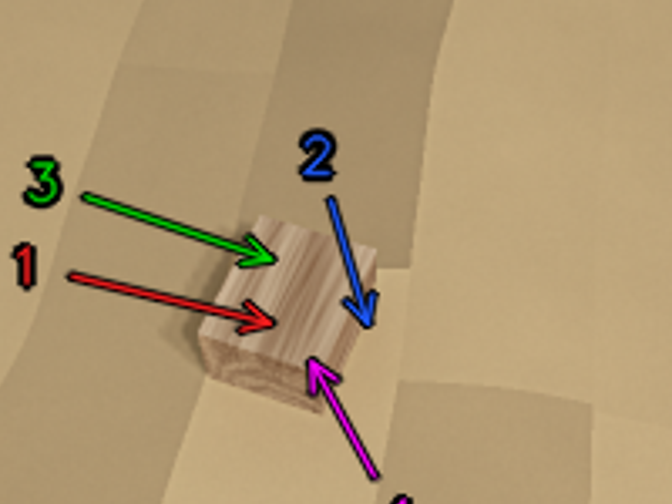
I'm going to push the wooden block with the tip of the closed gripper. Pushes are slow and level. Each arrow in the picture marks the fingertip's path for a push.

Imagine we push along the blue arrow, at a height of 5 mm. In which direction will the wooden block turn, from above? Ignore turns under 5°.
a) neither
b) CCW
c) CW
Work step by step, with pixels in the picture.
The push goes from (330, 199) to (367, 323).
In the picture, it goes mostly down.
The center of mass is at (291, 314). Projected to the push's height, it's at (292, 321).
The push's line passes right of the center of mass.
Pushing down, right of the center of mass, turns it clockwise.
Answer: c
